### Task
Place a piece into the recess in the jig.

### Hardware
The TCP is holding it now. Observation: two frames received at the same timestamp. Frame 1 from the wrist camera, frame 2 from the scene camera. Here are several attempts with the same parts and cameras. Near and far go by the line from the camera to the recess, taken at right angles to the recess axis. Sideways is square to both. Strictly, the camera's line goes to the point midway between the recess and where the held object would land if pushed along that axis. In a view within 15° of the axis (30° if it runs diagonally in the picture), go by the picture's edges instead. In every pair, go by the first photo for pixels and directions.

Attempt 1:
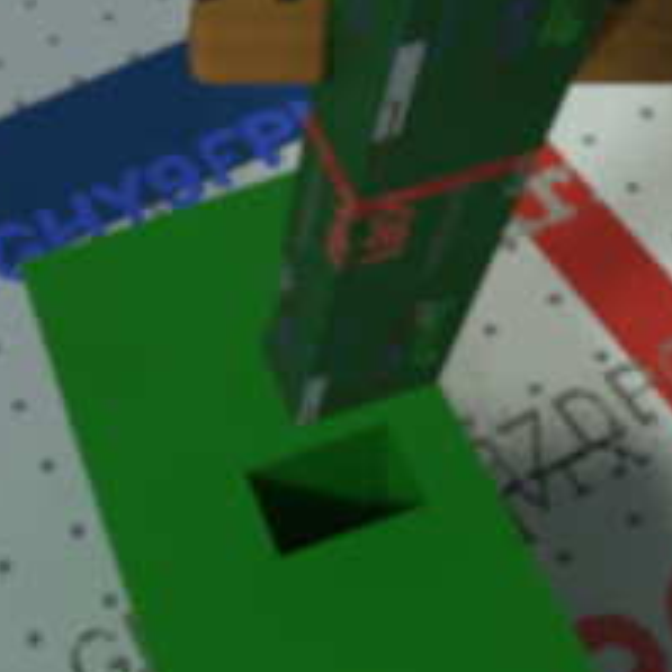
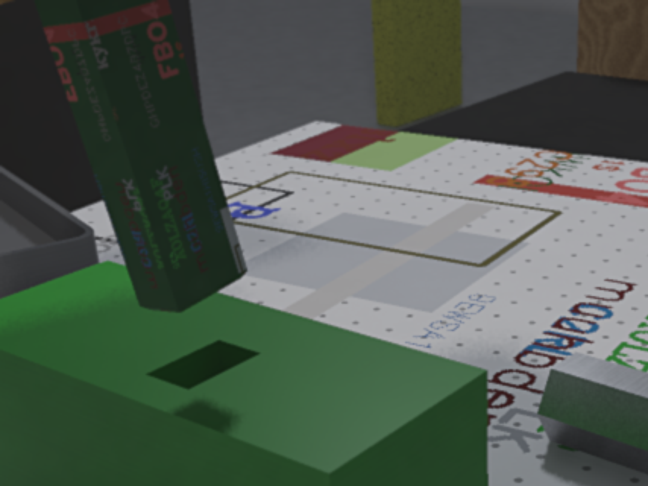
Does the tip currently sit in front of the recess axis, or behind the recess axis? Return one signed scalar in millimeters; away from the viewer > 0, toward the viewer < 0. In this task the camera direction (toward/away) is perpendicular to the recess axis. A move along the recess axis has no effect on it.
5.7
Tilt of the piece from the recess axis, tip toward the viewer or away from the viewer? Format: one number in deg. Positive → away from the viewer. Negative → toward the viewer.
6

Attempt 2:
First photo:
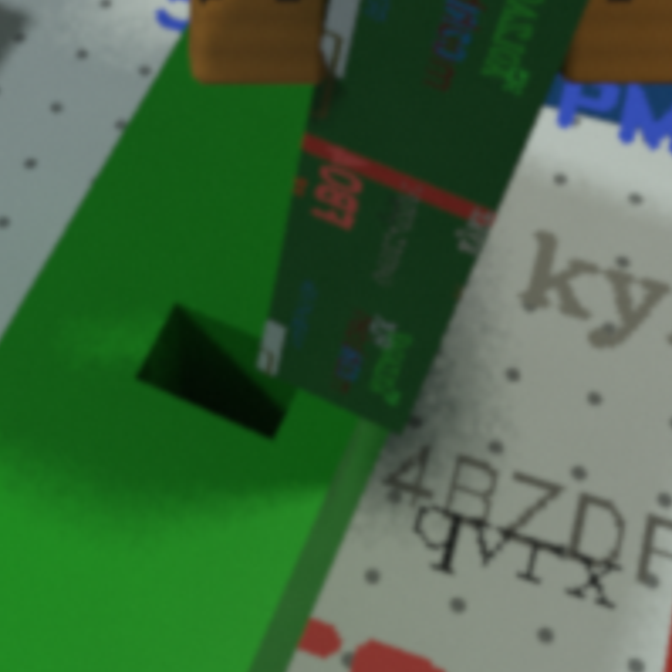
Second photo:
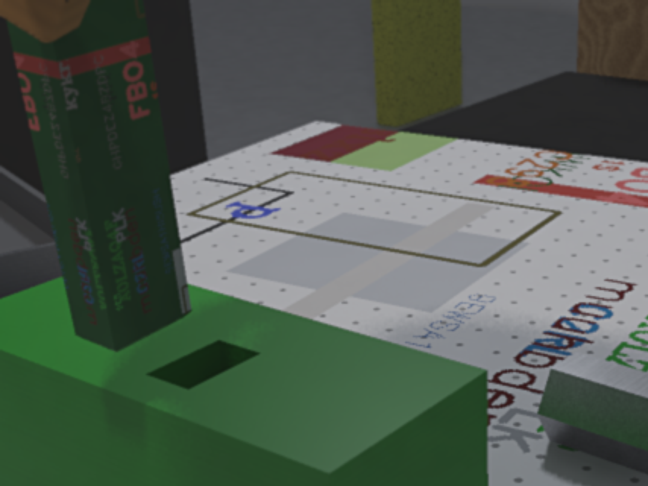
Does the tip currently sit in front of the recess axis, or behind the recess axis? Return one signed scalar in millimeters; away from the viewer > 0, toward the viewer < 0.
-4.3
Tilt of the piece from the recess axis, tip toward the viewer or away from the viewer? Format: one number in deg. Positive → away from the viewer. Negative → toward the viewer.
-1

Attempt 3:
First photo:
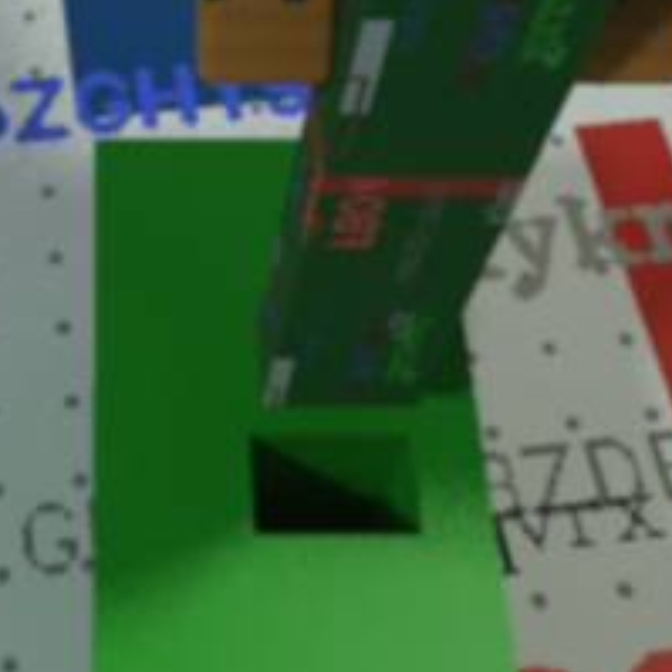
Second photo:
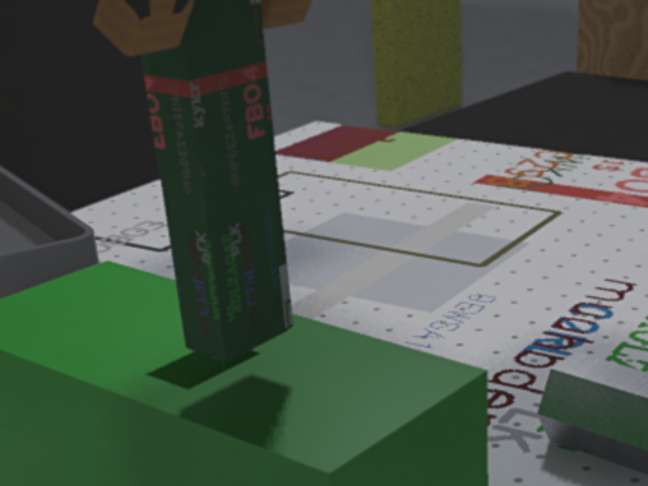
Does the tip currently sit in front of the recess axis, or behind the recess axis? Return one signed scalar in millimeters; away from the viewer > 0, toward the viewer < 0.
9.2

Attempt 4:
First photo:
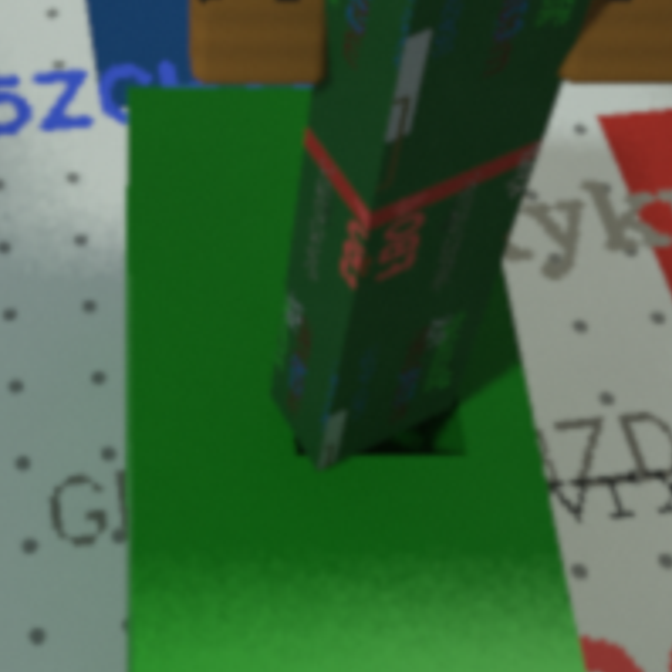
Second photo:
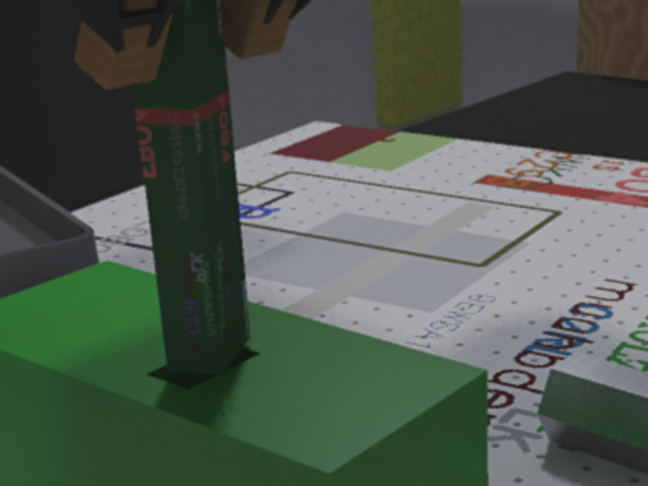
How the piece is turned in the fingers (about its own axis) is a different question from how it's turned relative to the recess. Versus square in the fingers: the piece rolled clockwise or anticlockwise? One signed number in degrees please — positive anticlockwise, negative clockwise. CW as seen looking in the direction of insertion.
26

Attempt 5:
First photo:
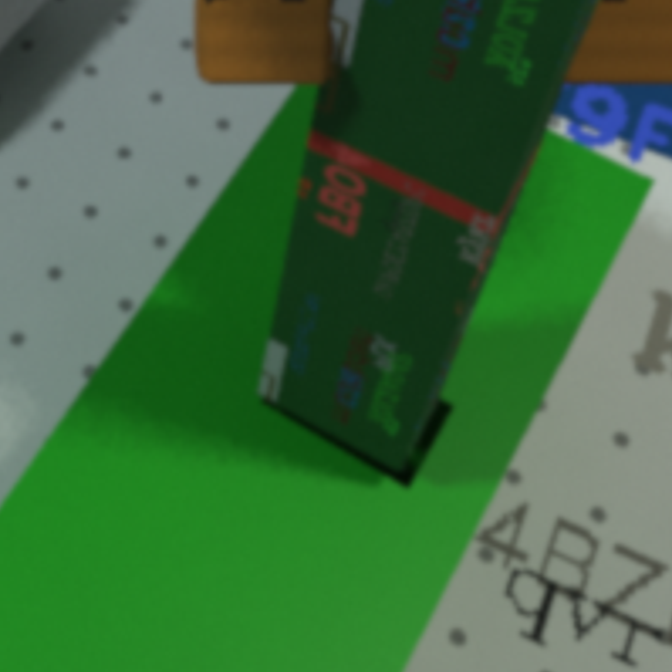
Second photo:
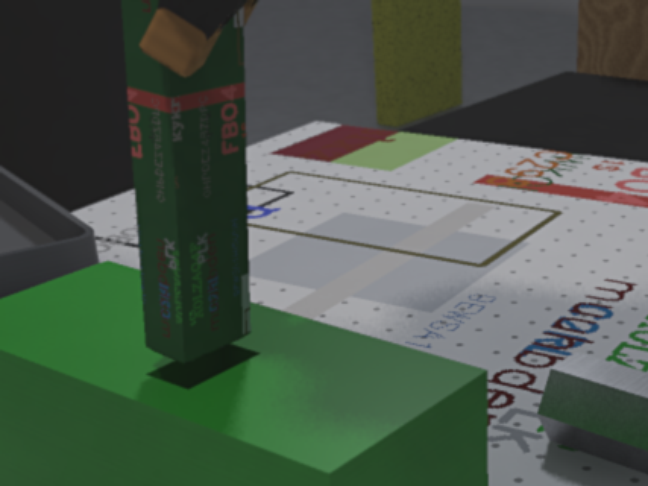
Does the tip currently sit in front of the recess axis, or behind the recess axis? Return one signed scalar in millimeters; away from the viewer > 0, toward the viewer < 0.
-1.4
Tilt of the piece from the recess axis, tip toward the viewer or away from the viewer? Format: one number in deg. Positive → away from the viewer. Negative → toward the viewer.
-5
